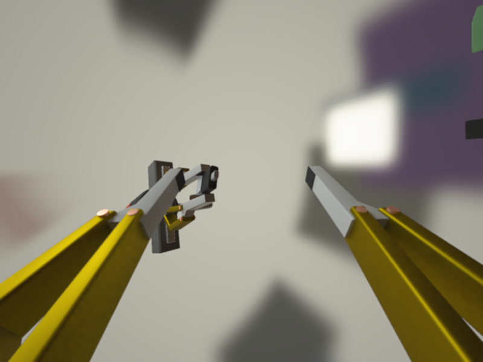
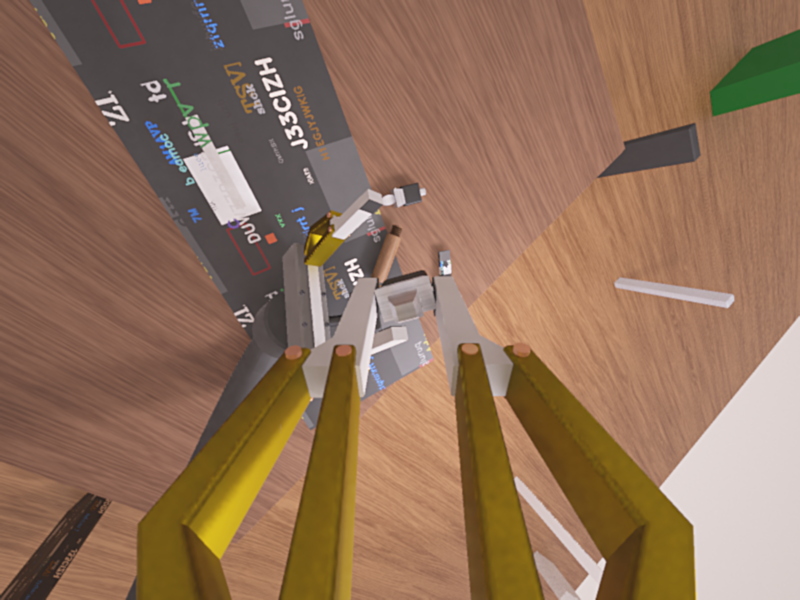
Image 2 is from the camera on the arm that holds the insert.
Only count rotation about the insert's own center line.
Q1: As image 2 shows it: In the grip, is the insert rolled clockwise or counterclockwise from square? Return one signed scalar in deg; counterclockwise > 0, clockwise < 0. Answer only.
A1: 14
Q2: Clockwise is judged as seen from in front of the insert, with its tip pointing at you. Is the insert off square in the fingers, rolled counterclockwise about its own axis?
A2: No
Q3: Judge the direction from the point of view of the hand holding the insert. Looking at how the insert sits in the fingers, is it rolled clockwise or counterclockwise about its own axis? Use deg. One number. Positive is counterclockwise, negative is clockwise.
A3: 14
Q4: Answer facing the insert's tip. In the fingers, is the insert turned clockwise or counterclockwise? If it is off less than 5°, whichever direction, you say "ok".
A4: Clockwise
